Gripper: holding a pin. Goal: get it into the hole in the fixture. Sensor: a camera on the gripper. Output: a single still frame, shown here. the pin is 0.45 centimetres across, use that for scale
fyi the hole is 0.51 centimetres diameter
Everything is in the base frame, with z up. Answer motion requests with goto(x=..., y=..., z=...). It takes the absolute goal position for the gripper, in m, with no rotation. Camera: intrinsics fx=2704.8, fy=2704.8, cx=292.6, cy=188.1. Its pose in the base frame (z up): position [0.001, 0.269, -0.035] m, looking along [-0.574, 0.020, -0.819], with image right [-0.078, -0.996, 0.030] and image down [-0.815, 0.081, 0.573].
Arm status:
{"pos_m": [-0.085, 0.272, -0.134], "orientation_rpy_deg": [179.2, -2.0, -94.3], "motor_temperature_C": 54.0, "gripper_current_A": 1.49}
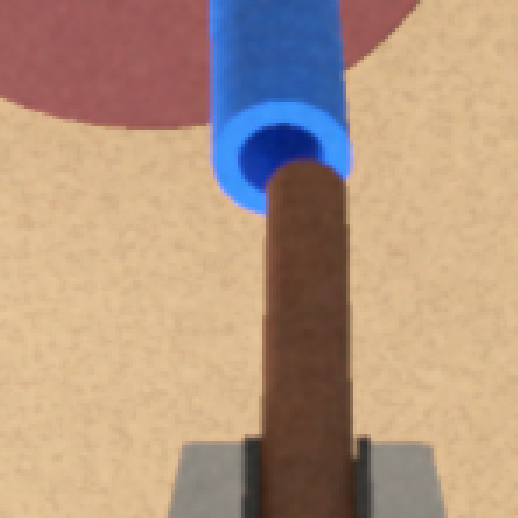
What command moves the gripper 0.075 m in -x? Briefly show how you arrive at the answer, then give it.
Now at [-0.085, 0.272, -0.134]
Move by [-0.075, 0.000, 0.000]
x: -0.085 - 0.075 = -0.160
y: 0.272 + 0.000 = 0.272
z: -0.134 + 0.000 = -0.134
Answer: goto(x=-0.160, y=0.272, z=-0.134)
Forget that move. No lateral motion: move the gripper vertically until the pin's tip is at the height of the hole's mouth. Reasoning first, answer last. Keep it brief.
Now at [-0.085, 0.272, -0.134]
Move by [0.000, 0.000, -0.006]
x: -0.085 + 0.000 = -0.085
y: 0.272 + 0.000 = 0.272
z: -0.134 - 0.006 = -0.140
Answer: goto(x=-0.085, y=0.272, z=-0.140)
